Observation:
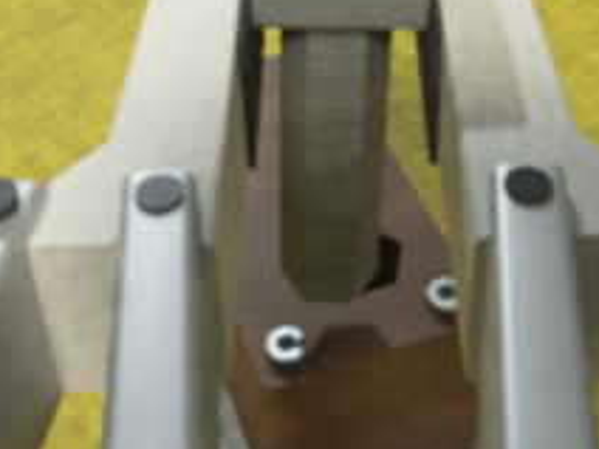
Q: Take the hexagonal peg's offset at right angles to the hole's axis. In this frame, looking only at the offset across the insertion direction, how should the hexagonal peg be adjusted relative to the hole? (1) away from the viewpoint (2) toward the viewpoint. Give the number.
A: 1
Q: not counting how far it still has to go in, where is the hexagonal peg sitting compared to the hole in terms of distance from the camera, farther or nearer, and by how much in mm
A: nearer, 10 mm
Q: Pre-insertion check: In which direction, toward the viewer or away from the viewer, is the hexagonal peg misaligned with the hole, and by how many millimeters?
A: Toward the viewer, 10 mm
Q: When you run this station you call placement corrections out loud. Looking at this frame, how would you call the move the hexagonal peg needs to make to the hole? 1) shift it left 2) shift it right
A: 2
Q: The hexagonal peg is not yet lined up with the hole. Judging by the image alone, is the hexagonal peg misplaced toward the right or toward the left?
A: Toward the left
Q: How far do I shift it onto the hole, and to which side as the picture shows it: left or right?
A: 4 mm to the right
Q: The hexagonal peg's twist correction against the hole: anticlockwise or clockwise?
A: The twist correction is anticlockwise.
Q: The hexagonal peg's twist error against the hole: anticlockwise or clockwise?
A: The twist error is clockwise.
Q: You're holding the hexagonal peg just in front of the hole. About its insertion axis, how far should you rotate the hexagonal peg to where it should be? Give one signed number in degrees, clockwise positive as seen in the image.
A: -19.9°
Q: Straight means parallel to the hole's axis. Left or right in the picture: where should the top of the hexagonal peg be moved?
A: Left
